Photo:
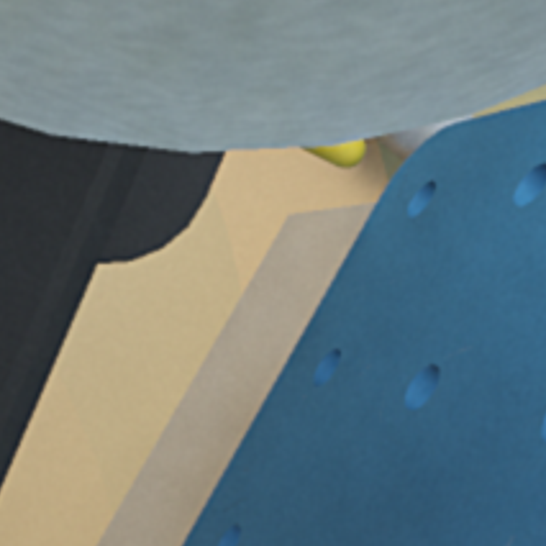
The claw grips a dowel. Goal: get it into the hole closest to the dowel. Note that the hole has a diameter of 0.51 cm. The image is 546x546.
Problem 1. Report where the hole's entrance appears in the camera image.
[421, 199]

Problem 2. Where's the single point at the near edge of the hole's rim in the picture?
[427, 203]

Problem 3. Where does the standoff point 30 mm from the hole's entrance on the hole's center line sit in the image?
[216, 53]

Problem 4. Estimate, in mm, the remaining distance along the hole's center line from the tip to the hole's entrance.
9.1 mm

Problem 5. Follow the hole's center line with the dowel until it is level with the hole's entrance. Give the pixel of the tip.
[421, 199]

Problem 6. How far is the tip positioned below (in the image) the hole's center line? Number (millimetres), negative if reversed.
0.0

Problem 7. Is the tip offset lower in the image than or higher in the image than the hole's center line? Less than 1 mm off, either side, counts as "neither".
neither
